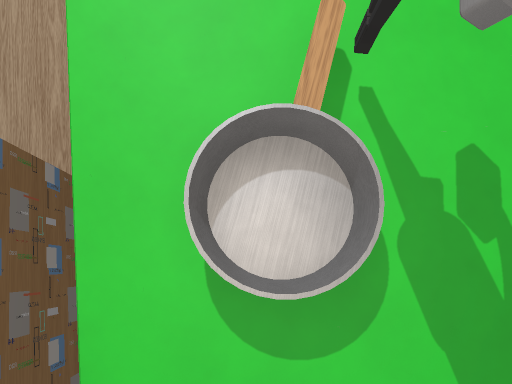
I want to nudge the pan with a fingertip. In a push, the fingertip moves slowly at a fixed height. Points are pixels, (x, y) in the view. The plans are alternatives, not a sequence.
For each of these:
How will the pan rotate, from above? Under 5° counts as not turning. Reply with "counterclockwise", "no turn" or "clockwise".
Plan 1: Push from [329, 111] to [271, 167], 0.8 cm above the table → counterclockwise
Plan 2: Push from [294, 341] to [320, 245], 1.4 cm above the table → counterclockwise
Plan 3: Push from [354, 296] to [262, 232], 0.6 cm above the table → clockwise
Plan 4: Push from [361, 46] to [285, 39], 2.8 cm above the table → counterclockwise
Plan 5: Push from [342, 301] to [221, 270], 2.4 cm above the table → clockwise
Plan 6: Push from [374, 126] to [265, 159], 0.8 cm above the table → counterclockwise
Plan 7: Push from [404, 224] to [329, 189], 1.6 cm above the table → counterclockwise
